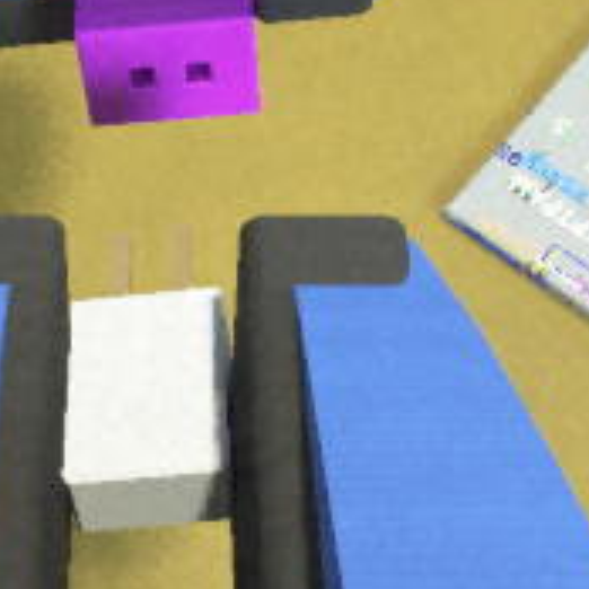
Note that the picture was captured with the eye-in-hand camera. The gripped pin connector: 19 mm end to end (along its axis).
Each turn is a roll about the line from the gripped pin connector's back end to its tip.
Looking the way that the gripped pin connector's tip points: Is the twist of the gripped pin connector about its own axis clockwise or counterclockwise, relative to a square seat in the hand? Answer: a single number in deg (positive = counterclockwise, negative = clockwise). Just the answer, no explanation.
8

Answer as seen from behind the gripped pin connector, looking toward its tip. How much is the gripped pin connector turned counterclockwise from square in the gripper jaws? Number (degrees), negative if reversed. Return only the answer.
8
